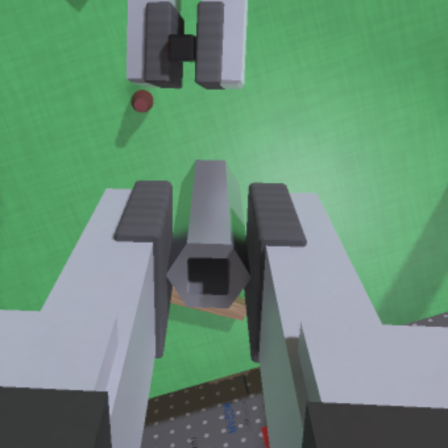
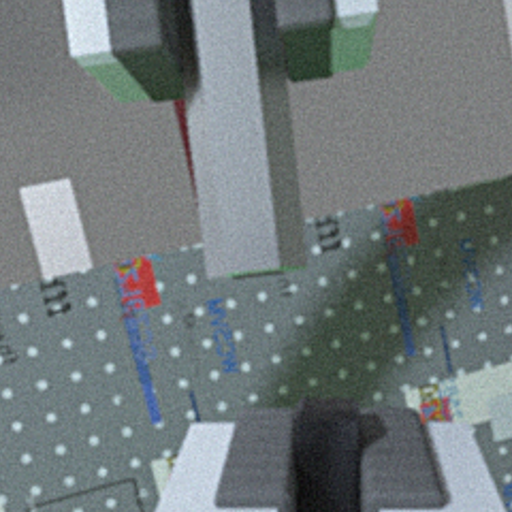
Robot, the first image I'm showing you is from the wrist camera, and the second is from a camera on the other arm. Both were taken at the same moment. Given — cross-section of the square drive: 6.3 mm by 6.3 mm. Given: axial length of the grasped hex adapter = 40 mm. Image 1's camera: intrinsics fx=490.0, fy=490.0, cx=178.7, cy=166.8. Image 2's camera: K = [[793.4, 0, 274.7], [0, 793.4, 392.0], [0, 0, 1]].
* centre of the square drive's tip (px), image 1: (180, 47)
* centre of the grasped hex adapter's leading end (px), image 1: (210, 183)
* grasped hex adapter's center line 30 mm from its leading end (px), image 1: (209, 246)
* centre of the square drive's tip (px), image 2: (327, 403)
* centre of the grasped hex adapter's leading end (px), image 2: (257, 275)
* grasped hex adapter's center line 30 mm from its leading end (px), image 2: (230, 42)
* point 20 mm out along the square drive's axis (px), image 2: (326, 191)
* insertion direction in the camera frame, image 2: [0.02, 0.97, 0.24]
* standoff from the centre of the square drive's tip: 9 mm
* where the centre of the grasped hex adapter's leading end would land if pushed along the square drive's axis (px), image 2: (259, 345)
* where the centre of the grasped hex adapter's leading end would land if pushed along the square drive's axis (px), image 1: (214, 174)
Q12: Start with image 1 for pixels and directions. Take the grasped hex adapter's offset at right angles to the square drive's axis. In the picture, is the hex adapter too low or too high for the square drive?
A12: It's too low in the picture.
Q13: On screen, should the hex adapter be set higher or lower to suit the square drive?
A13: higher
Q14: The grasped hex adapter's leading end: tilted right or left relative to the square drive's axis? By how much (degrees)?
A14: left, 6°
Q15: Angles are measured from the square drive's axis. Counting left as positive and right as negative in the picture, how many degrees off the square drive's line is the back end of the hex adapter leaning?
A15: -6°
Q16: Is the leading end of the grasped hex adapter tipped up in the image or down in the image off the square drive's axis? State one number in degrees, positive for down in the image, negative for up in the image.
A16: -8
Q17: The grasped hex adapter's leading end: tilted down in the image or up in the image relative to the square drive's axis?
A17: up
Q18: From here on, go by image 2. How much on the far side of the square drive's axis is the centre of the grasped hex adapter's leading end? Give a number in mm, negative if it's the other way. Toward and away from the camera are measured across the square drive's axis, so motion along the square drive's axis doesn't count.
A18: +32
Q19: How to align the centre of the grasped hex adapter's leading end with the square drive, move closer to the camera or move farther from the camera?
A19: closer
